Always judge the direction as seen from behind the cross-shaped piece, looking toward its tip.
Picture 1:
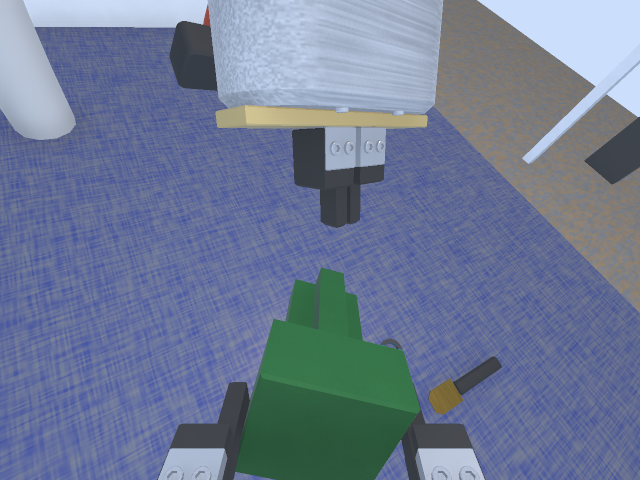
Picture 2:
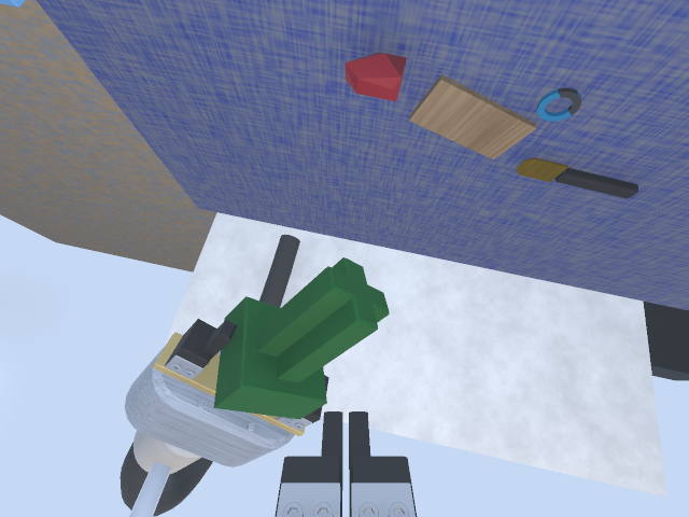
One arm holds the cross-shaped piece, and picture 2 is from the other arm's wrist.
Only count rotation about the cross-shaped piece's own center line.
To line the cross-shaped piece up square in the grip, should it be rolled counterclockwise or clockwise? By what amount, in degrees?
counterclockwise, 17°

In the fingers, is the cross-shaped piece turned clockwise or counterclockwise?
clockwise
